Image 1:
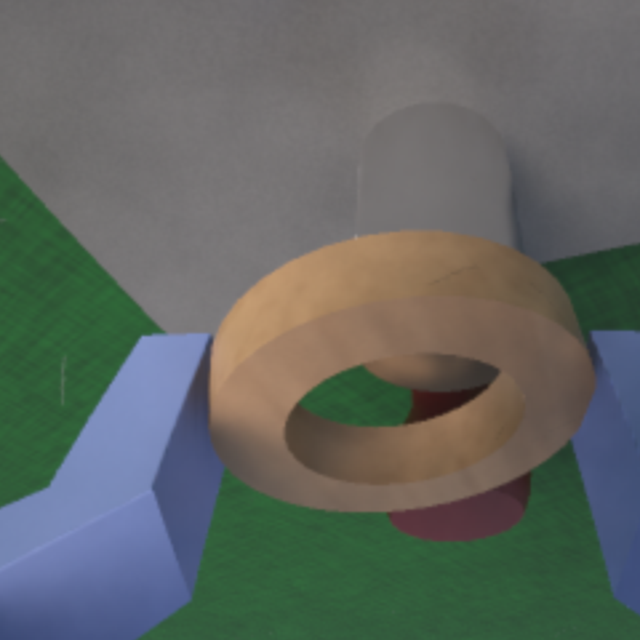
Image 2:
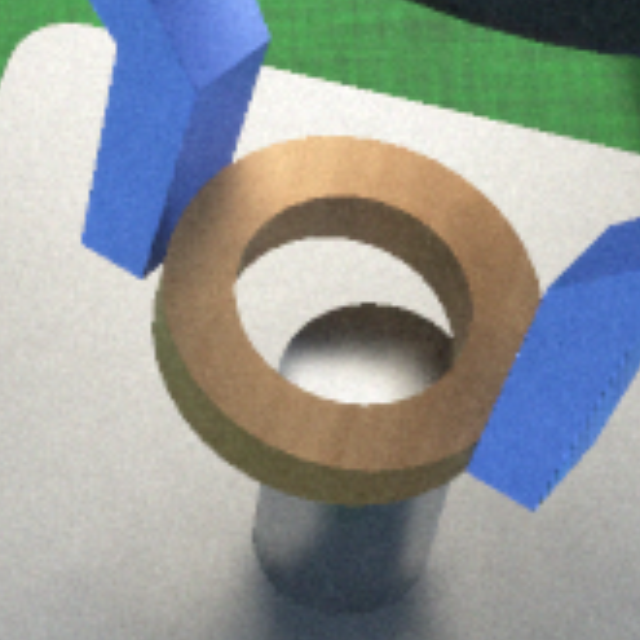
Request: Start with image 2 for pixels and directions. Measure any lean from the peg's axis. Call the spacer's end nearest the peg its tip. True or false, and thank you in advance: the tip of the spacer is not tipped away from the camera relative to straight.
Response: False
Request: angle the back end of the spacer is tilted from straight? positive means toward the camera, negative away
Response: +3°
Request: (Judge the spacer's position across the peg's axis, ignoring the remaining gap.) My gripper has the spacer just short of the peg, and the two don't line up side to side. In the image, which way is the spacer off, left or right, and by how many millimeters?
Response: Left, 6 mm
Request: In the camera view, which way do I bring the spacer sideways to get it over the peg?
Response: To the right
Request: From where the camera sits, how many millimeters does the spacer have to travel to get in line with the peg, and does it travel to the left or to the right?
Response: 6 mm, to the right
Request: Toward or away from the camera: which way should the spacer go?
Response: Toward the camera
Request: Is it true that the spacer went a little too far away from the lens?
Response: Yes
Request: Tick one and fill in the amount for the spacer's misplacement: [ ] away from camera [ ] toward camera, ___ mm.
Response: Away from camera, 3 mm
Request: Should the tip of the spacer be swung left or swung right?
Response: It should be swung right.
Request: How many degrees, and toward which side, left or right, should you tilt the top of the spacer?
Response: 6 degrees, left
